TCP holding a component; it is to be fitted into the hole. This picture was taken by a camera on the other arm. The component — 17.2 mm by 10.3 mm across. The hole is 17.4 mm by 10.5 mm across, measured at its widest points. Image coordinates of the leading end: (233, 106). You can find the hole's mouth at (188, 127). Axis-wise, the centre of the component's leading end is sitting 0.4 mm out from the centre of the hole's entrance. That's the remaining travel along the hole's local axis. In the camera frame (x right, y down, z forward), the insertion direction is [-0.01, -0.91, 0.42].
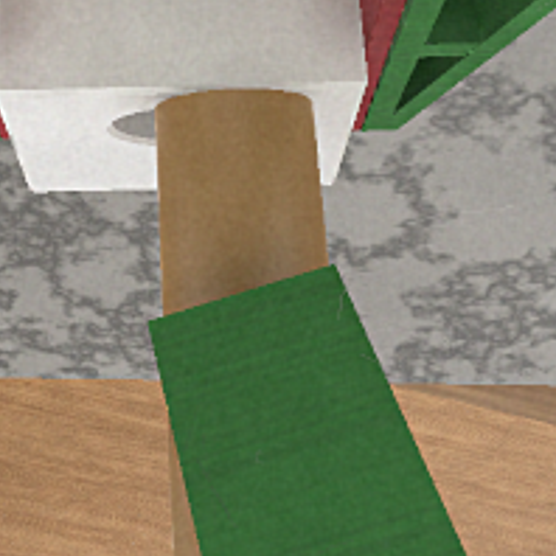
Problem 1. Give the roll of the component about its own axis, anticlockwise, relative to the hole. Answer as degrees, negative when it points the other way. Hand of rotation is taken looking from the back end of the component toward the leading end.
-2.5
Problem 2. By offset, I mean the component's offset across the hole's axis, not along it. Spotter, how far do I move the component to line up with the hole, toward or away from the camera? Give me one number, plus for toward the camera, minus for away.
-6.4 mm
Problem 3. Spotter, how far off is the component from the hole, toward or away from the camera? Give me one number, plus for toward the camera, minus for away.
+6.4 mm
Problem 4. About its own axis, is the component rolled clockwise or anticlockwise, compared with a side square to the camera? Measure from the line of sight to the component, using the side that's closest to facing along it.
Clockwise
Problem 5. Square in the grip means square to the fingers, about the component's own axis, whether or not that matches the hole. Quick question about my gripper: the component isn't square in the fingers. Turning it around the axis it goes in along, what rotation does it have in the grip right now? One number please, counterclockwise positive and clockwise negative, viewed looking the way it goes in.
-6.3°
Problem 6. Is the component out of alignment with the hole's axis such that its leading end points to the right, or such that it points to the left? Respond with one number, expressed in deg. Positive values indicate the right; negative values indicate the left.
-1.2
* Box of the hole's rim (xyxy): [112, 109, 264, 145]
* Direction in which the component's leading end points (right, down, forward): [-0.03, -0.92, 0.39]
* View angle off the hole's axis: 67.3°
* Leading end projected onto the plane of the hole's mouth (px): (233, 103)
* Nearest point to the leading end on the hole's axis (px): (188, 130)
